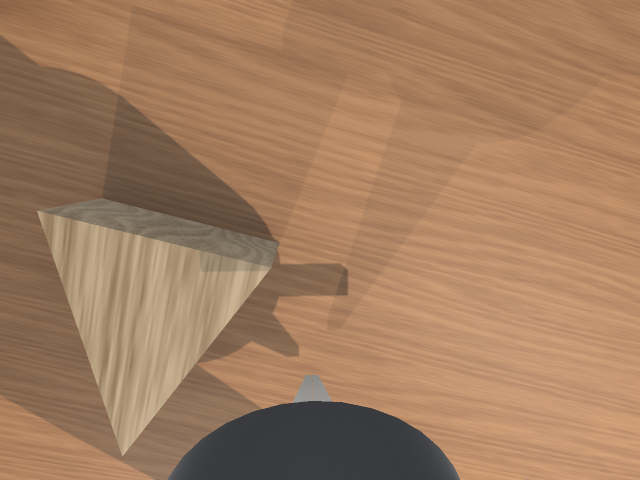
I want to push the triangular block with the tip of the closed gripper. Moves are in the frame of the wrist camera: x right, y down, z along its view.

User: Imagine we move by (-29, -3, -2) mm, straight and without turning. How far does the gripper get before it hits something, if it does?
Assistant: All the way

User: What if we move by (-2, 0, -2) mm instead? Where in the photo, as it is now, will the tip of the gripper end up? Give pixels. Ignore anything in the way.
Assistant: (307, 381)

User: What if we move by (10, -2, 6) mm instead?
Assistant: (332, 370)
